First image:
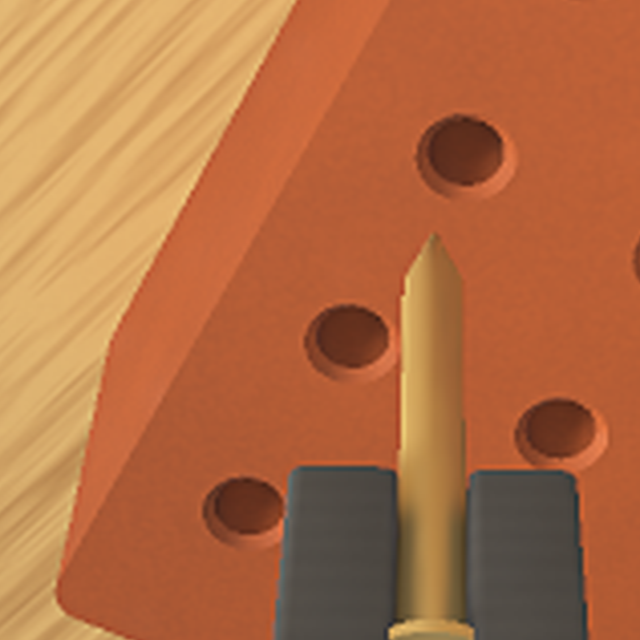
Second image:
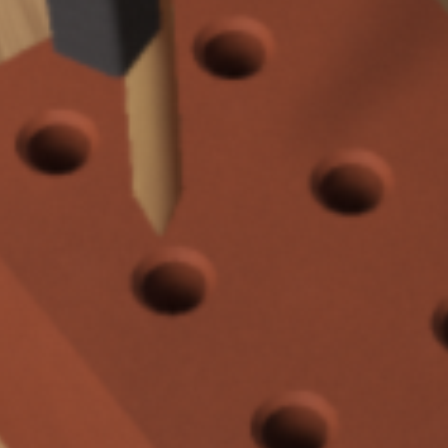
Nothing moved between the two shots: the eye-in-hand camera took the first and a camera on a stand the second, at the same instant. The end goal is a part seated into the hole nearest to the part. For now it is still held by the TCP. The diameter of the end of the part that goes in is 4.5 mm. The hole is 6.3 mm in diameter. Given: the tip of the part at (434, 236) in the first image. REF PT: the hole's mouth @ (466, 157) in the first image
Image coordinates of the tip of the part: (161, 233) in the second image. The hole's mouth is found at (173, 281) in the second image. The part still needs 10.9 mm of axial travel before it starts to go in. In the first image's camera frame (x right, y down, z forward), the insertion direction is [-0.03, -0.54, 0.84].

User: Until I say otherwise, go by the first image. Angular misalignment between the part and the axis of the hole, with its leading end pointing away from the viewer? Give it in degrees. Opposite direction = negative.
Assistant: -2
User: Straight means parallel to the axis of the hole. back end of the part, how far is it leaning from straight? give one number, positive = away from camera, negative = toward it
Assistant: +2°
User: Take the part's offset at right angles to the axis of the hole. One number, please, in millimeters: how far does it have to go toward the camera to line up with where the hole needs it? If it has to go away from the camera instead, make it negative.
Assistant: +1 mm
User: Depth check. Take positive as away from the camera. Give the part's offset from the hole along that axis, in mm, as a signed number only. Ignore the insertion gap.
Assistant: +1
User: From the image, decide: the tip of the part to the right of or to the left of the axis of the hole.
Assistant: Left
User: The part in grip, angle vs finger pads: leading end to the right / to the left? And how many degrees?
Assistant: 0 deg
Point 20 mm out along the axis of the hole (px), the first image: (467, 287)
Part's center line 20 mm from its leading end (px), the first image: (433, 390)
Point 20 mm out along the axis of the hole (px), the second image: (157, 146)
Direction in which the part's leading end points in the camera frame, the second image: [-0.05, 0.47, 0.88]
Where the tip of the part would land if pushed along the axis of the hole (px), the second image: (169, 304)
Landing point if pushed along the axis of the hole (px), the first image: (435, 168)
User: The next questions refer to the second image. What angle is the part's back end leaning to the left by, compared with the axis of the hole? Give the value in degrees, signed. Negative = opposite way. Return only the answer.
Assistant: -2
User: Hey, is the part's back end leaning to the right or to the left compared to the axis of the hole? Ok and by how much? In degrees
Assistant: 2 deg right
